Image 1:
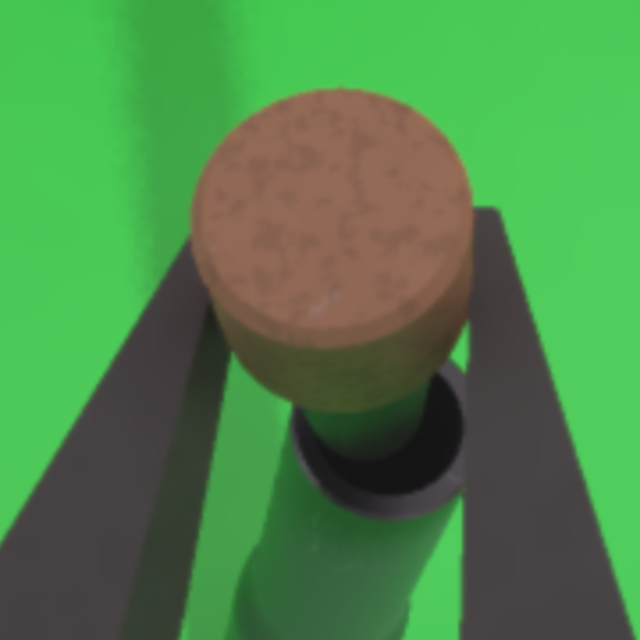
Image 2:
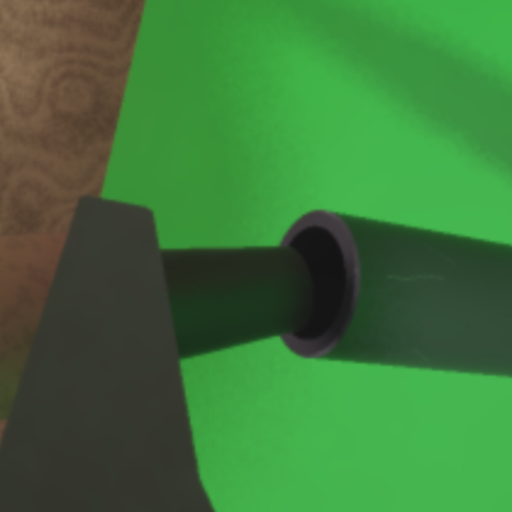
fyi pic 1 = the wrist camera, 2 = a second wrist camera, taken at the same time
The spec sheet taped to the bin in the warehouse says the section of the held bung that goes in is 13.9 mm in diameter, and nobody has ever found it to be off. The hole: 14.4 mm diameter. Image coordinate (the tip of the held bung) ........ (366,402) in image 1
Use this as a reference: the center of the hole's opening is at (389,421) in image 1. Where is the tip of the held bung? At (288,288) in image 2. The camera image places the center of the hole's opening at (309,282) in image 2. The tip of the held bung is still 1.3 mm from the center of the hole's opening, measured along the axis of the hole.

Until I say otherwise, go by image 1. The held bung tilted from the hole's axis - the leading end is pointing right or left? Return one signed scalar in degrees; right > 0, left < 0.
8.3
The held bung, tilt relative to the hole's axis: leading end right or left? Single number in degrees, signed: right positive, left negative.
8.3
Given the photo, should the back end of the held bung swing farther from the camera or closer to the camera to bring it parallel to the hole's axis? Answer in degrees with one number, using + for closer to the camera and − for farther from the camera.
-9.7
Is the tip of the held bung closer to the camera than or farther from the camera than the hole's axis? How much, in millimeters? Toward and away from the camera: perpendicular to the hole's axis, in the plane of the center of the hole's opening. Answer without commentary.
0 mm
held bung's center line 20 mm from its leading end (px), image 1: (353,328)
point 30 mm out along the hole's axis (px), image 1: (446,267)
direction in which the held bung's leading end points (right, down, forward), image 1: [-0.02, 0.53, 0.85]
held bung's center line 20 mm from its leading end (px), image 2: (147,307)
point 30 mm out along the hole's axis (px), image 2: (93,252)
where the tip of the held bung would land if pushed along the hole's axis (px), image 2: (297,289)
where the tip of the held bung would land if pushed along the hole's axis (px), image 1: (364,408)
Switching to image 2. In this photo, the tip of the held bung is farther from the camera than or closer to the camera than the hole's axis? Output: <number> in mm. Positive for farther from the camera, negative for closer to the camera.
2
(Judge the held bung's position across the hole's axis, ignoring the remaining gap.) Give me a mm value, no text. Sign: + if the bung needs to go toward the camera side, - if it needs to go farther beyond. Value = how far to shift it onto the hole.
2
